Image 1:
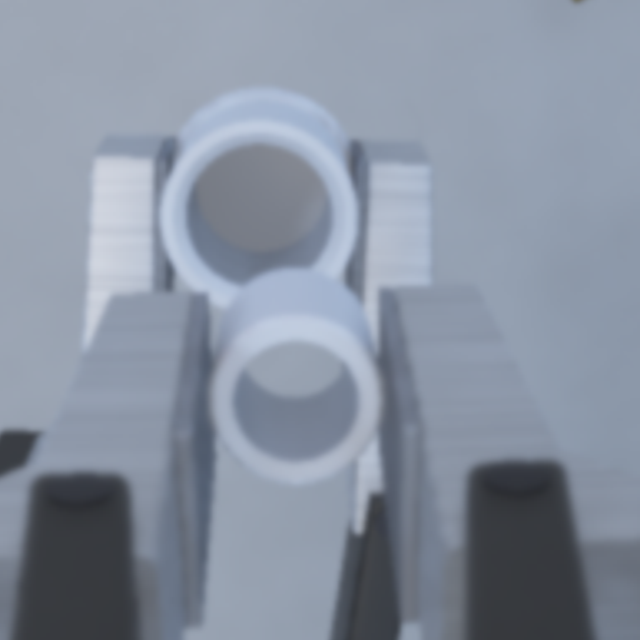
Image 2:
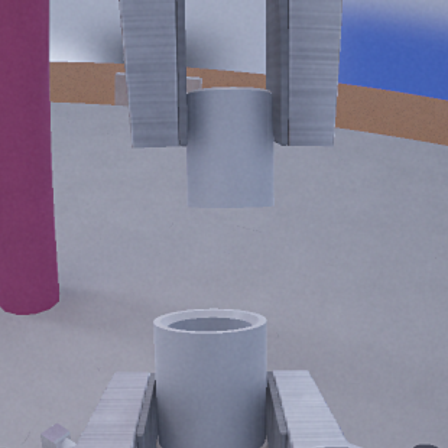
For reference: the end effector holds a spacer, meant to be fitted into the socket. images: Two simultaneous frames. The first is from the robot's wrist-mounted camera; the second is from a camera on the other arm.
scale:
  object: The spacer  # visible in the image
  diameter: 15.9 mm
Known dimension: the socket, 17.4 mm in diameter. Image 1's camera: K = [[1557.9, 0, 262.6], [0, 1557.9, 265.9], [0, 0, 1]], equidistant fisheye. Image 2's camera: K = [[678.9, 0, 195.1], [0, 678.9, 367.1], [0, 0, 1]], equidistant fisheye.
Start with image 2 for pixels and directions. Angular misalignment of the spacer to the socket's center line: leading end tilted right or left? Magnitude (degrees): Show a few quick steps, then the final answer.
Leading end at x=230, y=205
20 mm back along its center line: x=228, y=97
If it were straight, that would be at x=228, y=97
The difference has a component of 0.0 px right
At about 5.53 px/mm, that's 0.0 / 5.53 = 0.0 mm
Its rear end leans asin(0.0 / 20) = 0° that way
Answer: 0°
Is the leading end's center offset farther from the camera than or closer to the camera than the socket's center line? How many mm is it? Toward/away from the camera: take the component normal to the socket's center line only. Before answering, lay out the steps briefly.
Leading end at x=230, y=205, socket at x=210, y=320
Gap along the axis ≈ 23.4 mm
Pushed straight in, it lands at x=232, y=329
Its miss has a component of 10.0 px closer to the camera
Scale that way ≈ 1.13 px/mm
Offset = 10.0 / 1.13 = 8.8 mm
Answer: 8.8 mm closer
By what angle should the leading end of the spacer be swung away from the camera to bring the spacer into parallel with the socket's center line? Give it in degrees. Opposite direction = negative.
0
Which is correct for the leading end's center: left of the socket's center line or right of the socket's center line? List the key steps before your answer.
Leading end at x=230, y=205, socket at x=210, y=320
Gap along the axis ≈ 23.4 mm
Pushed straight in, it lands at x=232, y=329
Its miss has a component of 22.2 px right
Scale that way ≈ 5.11 px/mm
Offset = 22.2 / 5.11 = 4.3 mm
Answer: right
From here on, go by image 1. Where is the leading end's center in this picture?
x=294, y=343
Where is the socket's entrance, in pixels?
x=259, y=218
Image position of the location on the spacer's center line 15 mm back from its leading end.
x=295, y=383
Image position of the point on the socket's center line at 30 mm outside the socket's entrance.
x=254, y=270
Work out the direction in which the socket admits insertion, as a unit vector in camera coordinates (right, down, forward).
[0.01, -0.20, 0.98]
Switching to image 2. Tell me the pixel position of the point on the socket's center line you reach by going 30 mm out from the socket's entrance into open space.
x=207, y=170
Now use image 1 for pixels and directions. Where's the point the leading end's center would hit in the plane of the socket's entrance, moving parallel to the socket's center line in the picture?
x=293, y=294
